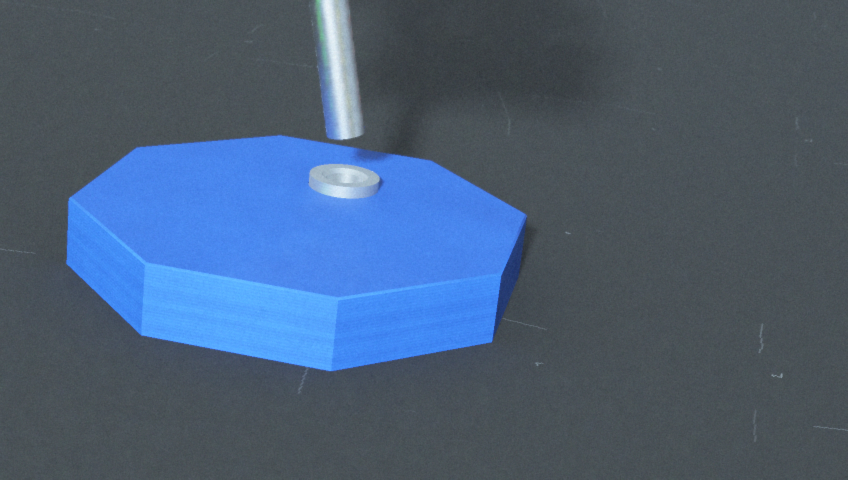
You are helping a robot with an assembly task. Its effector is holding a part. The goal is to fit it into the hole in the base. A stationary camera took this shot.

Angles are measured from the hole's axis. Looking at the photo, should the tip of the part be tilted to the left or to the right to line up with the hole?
To the left.
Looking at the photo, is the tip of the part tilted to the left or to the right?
To the right.
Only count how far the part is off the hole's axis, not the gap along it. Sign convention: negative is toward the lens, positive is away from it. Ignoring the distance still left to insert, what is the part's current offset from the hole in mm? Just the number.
-11.0
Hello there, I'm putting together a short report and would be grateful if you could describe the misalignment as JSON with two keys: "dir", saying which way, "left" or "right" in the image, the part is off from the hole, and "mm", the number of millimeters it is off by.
{"dir": "left", "mm": 0.6}
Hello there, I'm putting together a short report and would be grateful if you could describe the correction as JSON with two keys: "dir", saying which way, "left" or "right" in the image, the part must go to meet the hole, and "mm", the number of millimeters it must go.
{"dir": "right", "mm": 0.6}
